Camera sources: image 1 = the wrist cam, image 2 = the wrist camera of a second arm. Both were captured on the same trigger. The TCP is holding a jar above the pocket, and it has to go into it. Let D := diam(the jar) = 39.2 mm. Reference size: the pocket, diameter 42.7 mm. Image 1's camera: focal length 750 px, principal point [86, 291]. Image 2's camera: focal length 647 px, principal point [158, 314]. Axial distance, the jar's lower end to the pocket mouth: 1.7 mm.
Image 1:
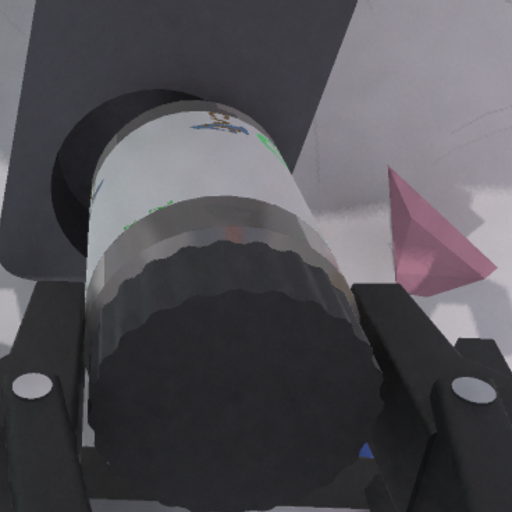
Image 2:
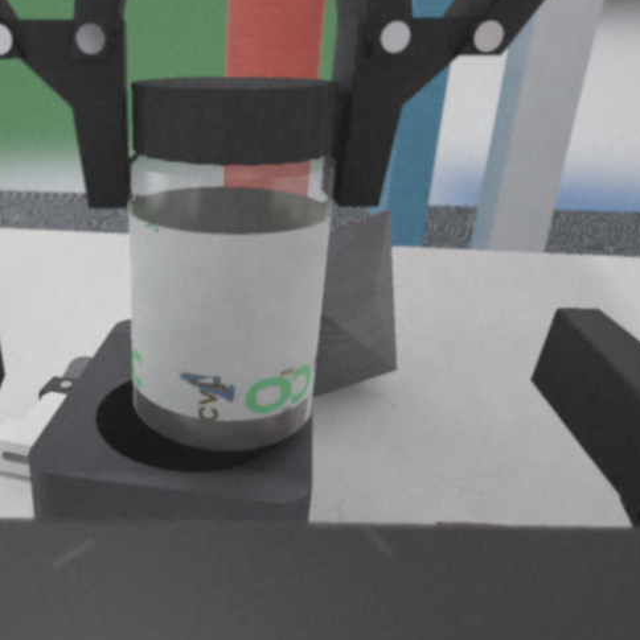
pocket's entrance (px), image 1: [153, 191]
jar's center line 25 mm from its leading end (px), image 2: [224, 302]
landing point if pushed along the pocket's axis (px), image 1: [186, 188]
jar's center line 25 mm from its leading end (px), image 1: [199, 249]
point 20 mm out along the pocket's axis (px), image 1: [158, 235]
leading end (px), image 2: [220, 405]
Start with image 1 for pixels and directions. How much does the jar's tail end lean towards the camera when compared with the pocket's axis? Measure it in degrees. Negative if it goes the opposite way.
0.0
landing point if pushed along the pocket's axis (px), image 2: [220, 412]
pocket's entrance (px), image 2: [190, 413]
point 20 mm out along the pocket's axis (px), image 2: [191, 333]
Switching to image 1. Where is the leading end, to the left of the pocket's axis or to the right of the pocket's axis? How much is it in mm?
right, 6.8 mm
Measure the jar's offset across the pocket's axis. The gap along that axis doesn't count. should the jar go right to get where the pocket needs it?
no
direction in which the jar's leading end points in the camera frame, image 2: [0.01, 0.92, 0.39]
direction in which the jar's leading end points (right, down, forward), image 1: [0.03, -0.52, 0.85]
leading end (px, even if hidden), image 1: [186, 191]
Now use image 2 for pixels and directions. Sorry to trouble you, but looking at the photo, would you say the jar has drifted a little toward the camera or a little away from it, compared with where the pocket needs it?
away
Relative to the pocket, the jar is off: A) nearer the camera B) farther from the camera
B
